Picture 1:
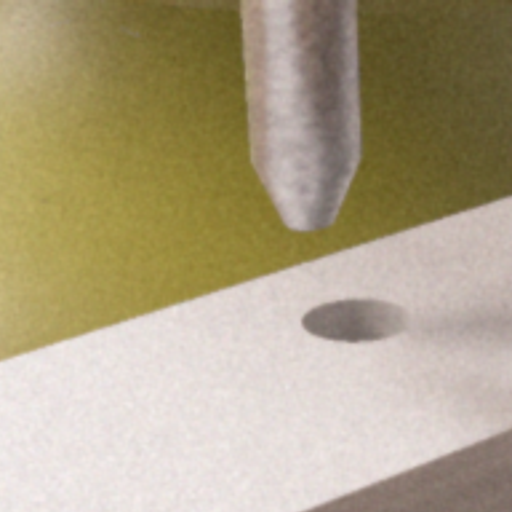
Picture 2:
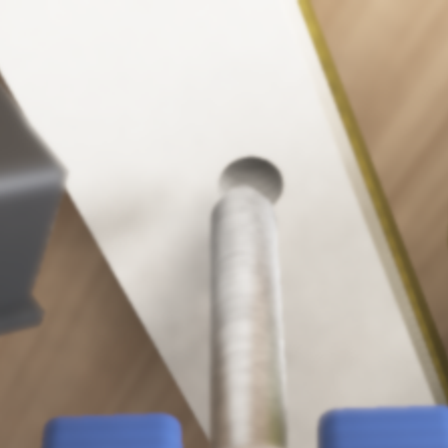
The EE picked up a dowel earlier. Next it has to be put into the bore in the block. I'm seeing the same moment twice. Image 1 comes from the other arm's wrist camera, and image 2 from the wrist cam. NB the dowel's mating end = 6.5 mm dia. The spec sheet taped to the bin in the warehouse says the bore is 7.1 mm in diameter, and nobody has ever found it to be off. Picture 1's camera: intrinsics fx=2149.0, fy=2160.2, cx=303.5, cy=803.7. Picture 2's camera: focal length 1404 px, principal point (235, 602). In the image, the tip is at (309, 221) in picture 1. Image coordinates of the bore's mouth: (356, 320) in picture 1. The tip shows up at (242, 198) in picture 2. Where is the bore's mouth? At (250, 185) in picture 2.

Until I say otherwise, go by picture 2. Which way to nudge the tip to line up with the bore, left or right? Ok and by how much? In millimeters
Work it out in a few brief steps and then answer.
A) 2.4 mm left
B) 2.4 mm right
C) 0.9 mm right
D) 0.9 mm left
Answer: Tip at (242, 198), bore at (250, 185)
Gap along the axis ≈ 7.1 mm
Pushed straight in, it lands at (240, 158)
Its miss has a component of 8.9 px left
Scale that way ≈ 9.52 px/mm
Offset = 8.9 / 9.52 = 0.9 mm
Final answer: C
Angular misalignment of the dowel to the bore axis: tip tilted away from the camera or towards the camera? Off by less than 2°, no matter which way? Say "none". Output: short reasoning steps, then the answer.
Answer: Tip at (242, 198)
30 mm back along its center line: (247, 390)
If it were straight, that would be at (252, 394)
The difference has a component of 4.8 px towards the camera
At about 8.8 px/mm, that's 4.8 / 8.8 = 0.5 mm
Its back end leans asin(0.5 / 30) = 1° that way, so its tip points away from the camera
Final answer: none
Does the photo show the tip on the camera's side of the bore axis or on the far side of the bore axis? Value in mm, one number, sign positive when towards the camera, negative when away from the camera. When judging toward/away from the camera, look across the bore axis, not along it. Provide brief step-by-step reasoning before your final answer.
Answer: Picture 2: tip at (242, 198), bore at (250, 185)
Picture 1: tip at (309, 221), bore at (356, 320)
Let g be the gap along the axis, d the offset away from picture 2's camera, and s the offset to the right in picture 2
s ≈ -0.9 mm
In picture 2 it looks 1.1 mm out along the axis: 0.54 g + 0.84 d = 1.1
In picture 1 it looks 5.9 mm out along the axis: 0.93 g + 0.13 d + 0.36 s = 5.9
Solving: g = 7.2 mm, d = -3.3 mm
Final answer: 3.3
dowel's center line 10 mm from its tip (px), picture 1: (300, 51)
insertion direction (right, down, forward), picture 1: [0.04, 0.82, 0.57]
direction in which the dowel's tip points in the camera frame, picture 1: [0.05, 0.81, 0.59]
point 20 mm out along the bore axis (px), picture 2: (257, 302)
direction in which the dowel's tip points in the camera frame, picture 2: [-0.01, -0.75, 0.66]
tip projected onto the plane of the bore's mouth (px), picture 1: (313, 333)
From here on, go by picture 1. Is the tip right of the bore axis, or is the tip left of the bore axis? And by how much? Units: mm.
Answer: 2.7 mm left
